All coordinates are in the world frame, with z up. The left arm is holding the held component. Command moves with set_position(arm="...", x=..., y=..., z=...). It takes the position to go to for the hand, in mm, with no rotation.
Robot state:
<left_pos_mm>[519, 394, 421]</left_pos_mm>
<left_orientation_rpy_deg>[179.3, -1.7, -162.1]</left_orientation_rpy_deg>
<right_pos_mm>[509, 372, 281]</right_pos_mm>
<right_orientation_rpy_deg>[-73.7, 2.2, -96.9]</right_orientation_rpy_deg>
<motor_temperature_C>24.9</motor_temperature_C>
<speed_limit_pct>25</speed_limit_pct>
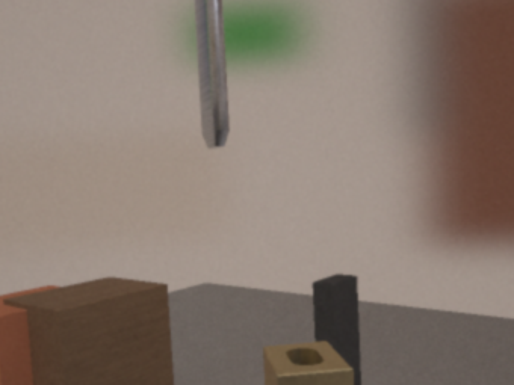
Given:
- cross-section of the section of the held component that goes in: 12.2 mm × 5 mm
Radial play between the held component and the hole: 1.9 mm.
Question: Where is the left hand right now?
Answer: [519, 394, 421]
